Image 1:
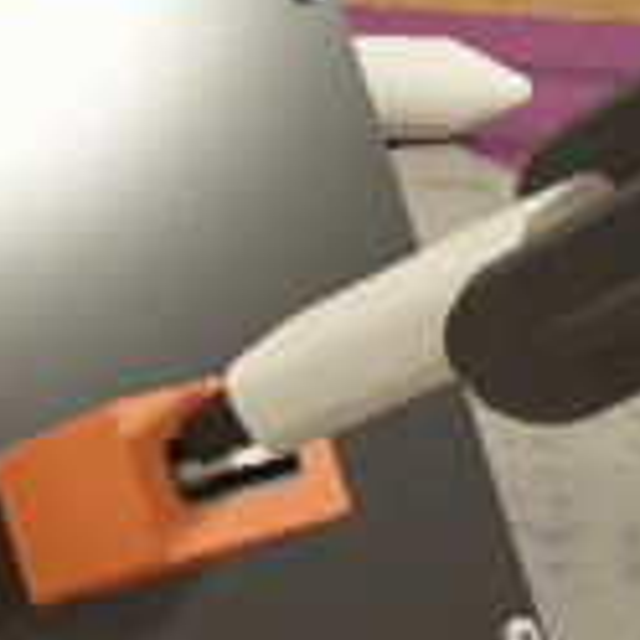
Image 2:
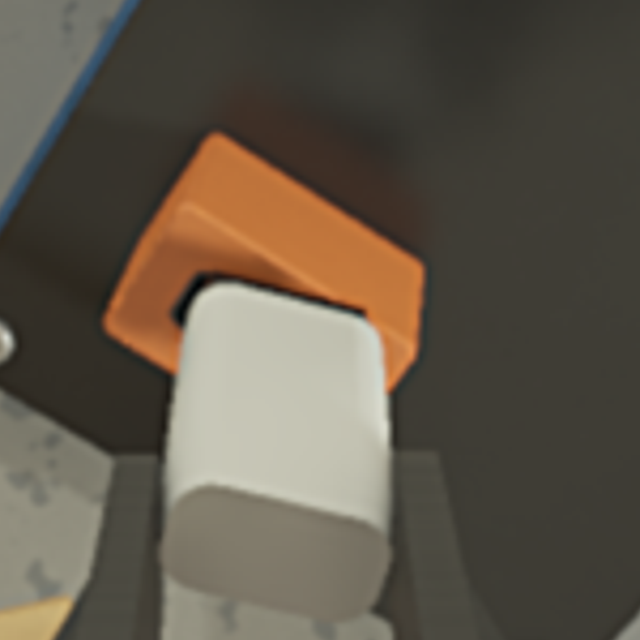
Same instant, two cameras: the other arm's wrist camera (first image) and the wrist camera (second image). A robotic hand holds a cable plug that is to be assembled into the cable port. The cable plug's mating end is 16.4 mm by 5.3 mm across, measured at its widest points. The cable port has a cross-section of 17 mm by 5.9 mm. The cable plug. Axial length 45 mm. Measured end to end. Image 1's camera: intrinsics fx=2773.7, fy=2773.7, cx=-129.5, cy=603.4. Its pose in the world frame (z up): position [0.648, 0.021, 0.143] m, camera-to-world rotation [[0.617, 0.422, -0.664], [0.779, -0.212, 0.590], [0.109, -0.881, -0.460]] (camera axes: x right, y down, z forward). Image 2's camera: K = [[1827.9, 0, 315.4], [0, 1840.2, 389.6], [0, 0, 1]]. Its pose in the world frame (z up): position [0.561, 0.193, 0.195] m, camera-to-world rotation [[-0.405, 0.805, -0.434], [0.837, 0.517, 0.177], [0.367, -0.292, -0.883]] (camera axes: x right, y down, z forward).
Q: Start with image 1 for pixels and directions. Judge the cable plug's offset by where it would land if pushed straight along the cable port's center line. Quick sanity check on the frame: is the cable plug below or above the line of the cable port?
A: Above
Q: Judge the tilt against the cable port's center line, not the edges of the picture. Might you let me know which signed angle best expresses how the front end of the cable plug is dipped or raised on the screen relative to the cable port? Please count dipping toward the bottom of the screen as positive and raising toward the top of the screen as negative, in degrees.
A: +2.6°
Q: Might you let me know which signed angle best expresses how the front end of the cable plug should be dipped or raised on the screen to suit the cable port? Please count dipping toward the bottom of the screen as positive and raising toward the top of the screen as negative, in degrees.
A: -2.6°
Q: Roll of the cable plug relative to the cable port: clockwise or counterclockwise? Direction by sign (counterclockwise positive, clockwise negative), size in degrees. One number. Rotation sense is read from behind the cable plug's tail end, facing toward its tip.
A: 16.9
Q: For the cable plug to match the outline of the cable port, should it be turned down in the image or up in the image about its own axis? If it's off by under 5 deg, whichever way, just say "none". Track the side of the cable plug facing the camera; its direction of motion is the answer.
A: Up
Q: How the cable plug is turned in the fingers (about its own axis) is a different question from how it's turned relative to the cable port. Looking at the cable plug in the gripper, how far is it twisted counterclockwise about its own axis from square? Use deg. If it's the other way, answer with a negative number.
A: -15.5
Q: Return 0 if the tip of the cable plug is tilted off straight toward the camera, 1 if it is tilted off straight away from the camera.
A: 0
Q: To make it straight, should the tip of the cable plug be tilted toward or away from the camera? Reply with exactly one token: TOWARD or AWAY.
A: AWAY
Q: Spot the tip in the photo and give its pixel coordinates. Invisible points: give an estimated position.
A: (230, 412)
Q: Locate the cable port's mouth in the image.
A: (235, 458)
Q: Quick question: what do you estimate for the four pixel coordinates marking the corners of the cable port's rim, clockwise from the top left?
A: (166, 445), (284, 416), (302, 471), (184, 502)
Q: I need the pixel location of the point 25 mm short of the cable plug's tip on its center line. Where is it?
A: (415, 324)
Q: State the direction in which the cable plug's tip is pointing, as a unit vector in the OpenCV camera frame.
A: [-0.59, 0.28, 0.75]
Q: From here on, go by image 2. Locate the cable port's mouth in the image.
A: (258, 339)
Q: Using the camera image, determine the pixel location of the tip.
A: (282, 311)
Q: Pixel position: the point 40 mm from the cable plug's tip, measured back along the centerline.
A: (276, 520)
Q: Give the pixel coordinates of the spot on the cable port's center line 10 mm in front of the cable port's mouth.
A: (245, 384)
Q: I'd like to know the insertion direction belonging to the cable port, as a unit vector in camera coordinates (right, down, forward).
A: [0.09, -0.45, 0.89]
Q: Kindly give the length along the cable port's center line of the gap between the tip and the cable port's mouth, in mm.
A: 1.1 mm
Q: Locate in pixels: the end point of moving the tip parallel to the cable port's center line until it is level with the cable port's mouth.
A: (284, 306)
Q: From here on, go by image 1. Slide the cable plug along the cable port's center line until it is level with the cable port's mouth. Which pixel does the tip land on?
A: (223, 415)
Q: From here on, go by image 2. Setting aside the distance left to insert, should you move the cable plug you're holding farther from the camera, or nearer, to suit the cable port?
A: Farther
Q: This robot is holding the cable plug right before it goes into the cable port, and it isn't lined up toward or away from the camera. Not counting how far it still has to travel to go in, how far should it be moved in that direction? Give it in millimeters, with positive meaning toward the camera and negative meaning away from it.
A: -4.2 mm
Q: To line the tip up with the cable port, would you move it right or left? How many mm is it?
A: Left, 1.6 mm
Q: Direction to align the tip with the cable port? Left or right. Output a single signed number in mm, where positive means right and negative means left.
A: -1.6
